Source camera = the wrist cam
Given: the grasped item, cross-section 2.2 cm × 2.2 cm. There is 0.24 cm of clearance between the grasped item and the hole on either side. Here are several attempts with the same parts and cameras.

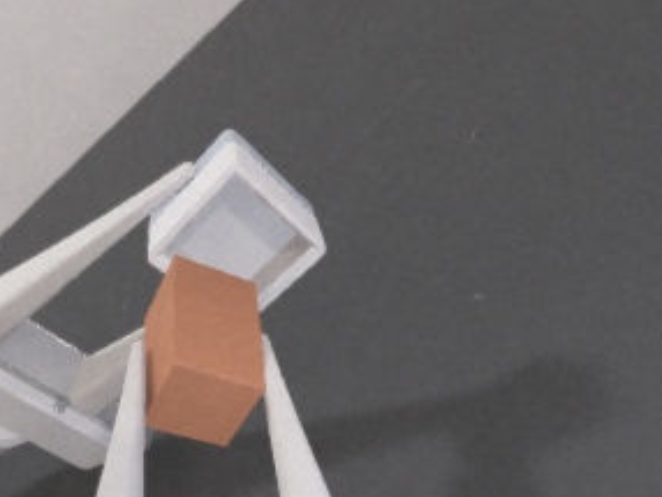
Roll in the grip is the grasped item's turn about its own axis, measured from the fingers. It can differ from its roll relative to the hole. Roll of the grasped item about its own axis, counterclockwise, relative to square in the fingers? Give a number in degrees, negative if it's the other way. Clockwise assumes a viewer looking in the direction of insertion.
-26

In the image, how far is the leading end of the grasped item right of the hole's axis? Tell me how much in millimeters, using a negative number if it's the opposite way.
-11.0

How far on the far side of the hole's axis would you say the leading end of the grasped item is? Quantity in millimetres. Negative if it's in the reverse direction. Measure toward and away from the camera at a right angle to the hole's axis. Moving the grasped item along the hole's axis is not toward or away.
10.7

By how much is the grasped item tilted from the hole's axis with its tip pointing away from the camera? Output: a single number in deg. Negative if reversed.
-6

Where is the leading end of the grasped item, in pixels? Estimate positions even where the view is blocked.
(199, 300)

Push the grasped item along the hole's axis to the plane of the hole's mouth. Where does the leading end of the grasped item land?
(198, 294)

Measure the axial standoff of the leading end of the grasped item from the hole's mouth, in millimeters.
2.9 mm

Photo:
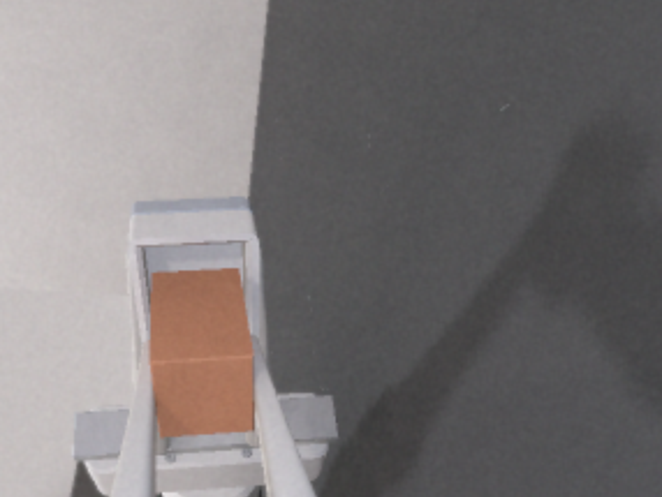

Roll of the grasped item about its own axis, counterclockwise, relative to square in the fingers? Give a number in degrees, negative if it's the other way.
0

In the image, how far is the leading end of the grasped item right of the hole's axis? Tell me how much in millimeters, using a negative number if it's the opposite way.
0.0

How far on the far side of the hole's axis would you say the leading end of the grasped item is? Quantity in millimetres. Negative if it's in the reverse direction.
0.0

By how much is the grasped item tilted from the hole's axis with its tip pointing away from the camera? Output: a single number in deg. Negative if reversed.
0

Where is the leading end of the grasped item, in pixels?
(198, 306)

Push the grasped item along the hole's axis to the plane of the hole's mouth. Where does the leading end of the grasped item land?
(197, 293)

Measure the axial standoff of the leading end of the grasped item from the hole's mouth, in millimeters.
6.6 mm

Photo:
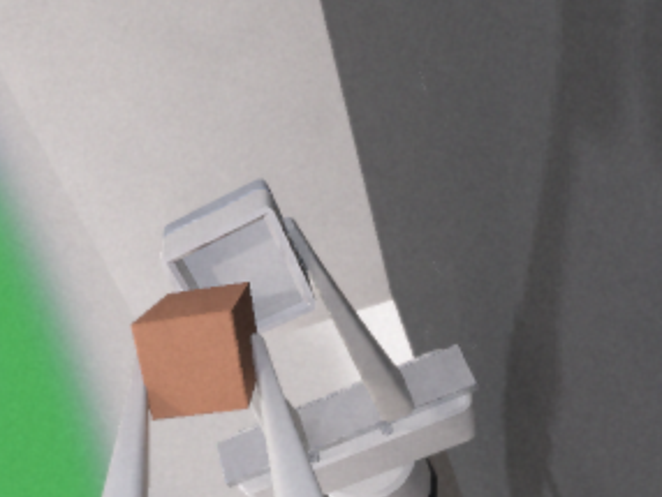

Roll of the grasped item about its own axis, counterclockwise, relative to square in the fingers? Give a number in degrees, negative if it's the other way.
7

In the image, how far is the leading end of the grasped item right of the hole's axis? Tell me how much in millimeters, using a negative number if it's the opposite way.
-7.5

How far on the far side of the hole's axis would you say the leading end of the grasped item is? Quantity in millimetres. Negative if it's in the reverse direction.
6.7

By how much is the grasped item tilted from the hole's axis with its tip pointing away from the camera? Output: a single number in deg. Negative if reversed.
17

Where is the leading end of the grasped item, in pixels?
(215, 328)

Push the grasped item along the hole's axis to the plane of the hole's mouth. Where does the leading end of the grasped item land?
(215, 308)

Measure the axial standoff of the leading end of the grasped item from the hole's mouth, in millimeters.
11.2 mm
